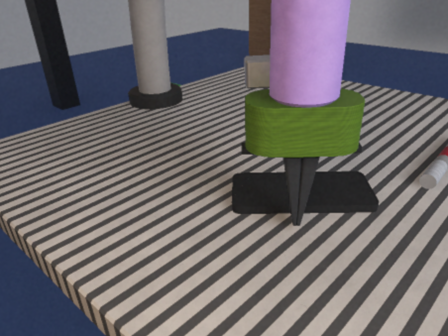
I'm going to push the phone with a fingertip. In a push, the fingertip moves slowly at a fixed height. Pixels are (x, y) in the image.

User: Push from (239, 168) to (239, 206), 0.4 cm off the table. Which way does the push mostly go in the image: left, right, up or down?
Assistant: down

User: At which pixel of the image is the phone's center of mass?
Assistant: (300, 191)

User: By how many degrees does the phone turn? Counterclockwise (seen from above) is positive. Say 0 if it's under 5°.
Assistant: 38
